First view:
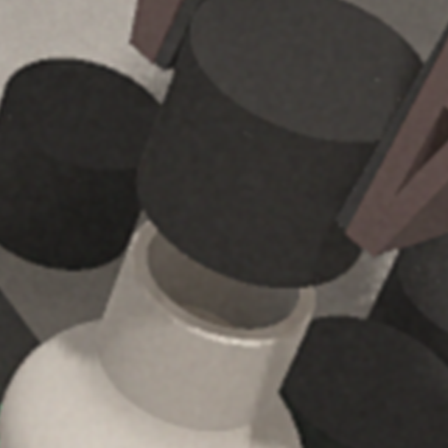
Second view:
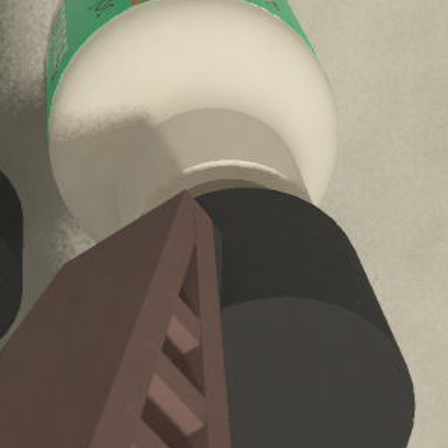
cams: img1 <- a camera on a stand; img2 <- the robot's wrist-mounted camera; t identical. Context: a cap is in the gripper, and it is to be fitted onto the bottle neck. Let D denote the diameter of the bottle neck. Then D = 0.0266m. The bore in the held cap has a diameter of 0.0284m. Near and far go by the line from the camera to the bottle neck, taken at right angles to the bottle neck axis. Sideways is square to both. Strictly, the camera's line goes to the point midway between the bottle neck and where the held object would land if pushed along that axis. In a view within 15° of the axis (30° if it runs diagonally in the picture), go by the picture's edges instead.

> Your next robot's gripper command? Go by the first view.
It's lined up and straight, so push it straight on.
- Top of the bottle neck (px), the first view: (222, 272)
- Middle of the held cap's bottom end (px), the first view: (249, 206)
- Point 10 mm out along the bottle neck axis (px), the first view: (244, 221)
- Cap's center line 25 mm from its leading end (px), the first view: (307, 67)
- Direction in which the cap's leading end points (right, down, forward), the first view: [-0.14, 0.76, 0.64]
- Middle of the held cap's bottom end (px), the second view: (238, 301)
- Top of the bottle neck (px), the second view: (225, 253)
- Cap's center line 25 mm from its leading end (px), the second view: (269, 417)
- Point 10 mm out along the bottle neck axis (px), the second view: (235, 290)
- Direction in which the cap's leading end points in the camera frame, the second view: [-0.14, -0.50, 0.86]
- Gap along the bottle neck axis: 12.8 mm
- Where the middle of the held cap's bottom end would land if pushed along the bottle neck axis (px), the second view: (225, 253)
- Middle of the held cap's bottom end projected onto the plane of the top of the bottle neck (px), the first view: (222, 272)
